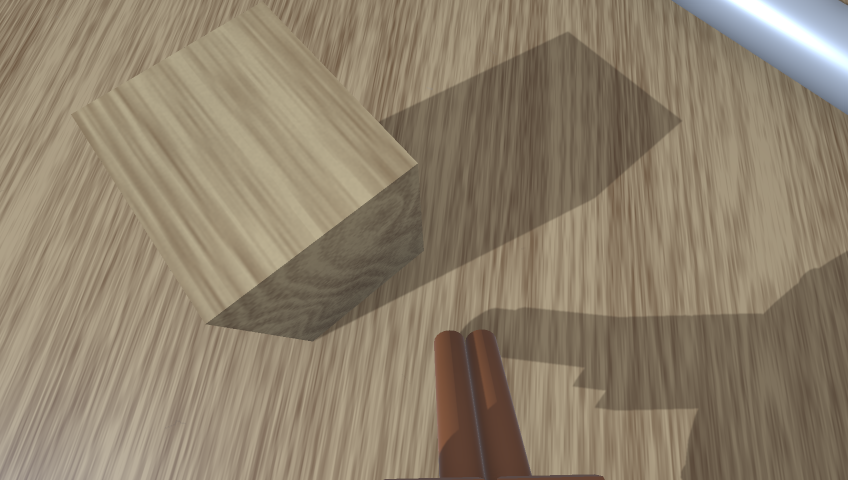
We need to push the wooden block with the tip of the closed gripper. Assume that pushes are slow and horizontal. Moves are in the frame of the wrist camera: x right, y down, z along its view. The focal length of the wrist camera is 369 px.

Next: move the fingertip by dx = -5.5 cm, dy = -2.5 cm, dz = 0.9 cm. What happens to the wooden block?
It slides, and turns clockwise by about 35° (seen from above).

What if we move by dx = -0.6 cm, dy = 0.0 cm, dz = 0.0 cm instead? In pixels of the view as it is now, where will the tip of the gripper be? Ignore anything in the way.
[444, 339]

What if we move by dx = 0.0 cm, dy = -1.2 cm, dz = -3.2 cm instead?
[480, 324]

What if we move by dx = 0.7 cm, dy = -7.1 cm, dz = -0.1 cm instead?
[488, 102]

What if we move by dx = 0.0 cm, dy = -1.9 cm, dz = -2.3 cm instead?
[475, 286]
